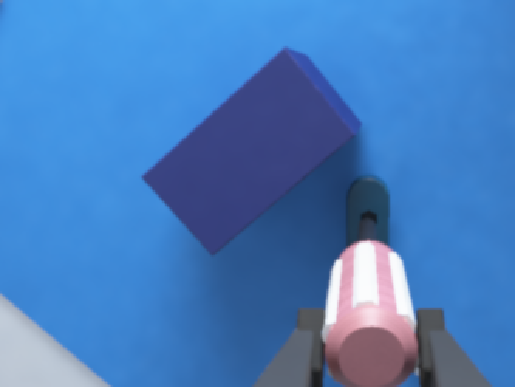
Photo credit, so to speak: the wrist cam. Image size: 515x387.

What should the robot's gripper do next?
Shift the gripped screwdriver 0.8 mm up in the image. Then guide it straight in.
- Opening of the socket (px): [368, 219]
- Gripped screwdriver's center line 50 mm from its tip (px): [367, 255]
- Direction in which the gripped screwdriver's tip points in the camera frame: [0.00, -0.28, 0.96]

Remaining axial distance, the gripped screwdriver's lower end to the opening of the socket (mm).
Can't tell exactly from nearly end-on: roughly 2 to 33 mm. A look from the side would help.
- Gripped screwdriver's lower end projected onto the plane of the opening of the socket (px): [367, 221]
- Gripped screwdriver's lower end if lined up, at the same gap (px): [368, 224]
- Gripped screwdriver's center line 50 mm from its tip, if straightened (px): [363, 255]
